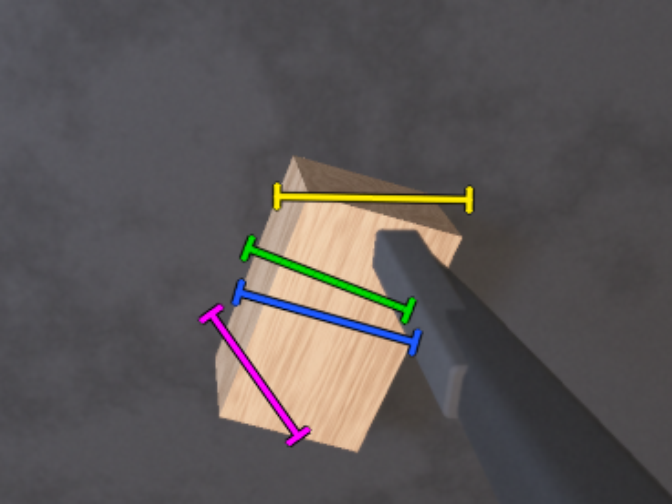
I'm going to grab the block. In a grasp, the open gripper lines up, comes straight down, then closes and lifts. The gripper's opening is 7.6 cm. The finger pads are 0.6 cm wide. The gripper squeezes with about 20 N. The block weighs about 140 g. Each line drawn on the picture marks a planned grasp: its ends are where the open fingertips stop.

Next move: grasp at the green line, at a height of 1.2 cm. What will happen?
It's held firmly, and lifts cleanly.
